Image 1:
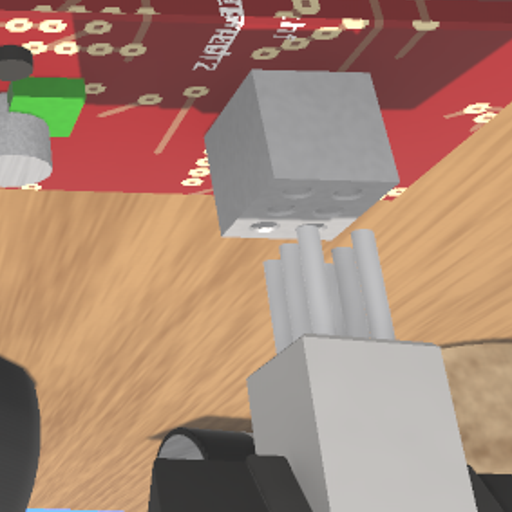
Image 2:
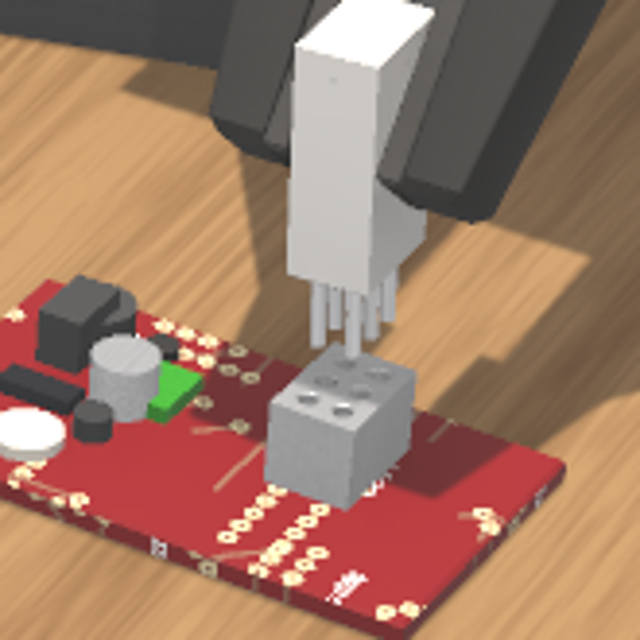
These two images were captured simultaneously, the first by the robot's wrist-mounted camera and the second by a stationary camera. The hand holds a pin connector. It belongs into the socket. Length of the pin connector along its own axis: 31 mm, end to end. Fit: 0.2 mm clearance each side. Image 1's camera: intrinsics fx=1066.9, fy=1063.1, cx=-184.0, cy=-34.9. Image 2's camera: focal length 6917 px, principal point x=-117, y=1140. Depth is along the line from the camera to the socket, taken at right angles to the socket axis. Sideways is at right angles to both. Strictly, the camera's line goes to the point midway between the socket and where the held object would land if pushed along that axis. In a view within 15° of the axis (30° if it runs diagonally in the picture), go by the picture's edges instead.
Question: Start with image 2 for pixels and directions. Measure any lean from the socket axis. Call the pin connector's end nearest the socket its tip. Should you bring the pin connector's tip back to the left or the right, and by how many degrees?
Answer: The left, 3°
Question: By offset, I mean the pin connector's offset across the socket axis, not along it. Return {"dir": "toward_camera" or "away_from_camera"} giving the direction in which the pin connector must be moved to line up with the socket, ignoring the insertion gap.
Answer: {"dir": "toward_camera"}
